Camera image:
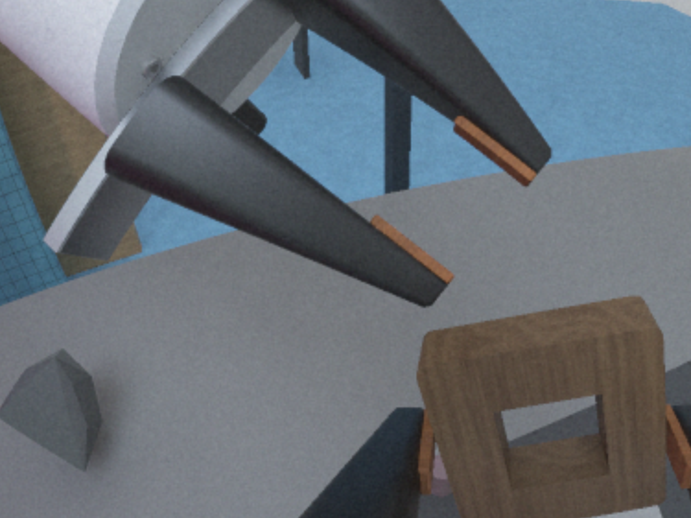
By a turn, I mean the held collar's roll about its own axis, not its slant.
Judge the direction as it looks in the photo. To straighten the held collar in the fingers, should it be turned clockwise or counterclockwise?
clockwise

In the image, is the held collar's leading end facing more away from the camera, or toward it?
away

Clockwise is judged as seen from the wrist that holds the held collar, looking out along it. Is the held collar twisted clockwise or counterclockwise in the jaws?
counterclockwise
